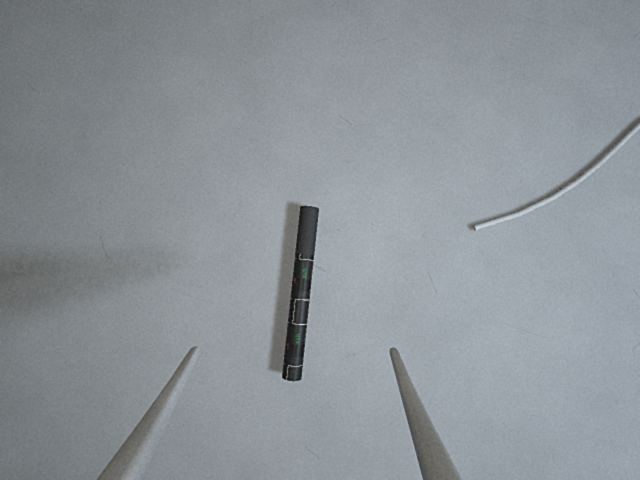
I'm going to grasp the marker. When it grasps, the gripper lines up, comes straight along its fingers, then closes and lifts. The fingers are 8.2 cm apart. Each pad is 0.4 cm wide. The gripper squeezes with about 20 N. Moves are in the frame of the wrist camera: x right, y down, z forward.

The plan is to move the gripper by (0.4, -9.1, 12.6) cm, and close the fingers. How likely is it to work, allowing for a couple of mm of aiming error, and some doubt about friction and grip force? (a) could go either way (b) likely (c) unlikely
c

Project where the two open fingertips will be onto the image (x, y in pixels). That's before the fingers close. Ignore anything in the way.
(262, 187) and (361, 188)

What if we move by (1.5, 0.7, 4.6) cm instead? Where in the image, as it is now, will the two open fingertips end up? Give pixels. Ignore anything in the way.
(257, 332) and (398, 333)

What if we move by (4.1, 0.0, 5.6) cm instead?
(301, 317) and (435, 318)
